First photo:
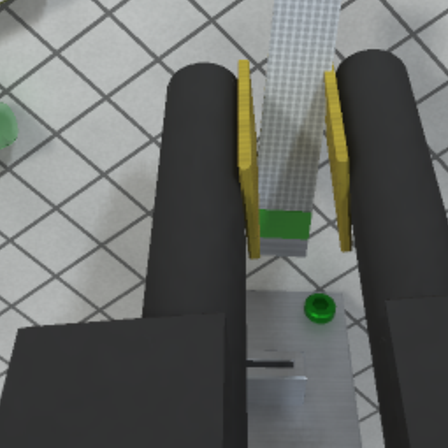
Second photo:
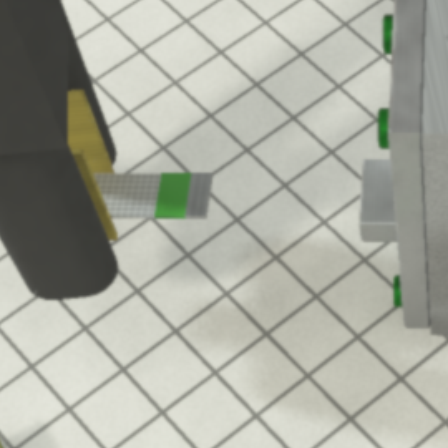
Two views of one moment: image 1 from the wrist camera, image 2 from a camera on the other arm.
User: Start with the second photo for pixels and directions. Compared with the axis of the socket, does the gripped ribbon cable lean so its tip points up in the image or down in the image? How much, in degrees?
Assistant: 0°

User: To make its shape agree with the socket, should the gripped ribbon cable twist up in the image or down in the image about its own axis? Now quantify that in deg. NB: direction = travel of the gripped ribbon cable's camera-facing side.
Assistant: 0°

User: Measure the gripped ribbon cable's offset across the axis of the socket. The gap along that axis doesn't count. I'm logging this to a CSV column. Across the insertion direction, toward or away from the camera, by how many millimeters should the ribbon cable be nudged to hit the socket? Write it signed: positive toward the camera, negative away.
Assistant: -1.3

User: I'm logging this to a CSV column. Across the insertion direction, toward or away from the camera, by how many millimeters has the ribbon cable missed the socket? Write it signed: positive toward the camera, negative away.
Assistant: 1.3
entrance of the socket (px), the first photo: (265, 363)
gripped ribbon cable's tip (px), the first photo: (276, 253)
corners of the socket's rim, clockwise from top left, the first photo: (237, 359), (293, 360), (293, 366), (237, 365)
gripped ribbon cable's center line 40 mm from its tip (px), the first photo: (300, 59)
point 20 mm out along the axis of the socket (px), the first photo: (273, 285)
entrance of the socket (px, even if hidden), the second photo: (361, 200)
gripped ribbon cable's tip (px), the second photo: (209, 195)
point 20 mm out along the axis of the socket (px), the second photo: (258, 199)
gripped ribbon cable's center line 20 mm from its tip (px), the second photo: (107, 195)
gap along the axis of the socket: 0.0293 m
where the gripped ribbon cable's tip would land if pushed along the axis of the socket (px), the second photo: (361, 196)
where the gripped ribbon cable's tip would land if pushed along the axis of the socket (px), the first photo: (264, 369)
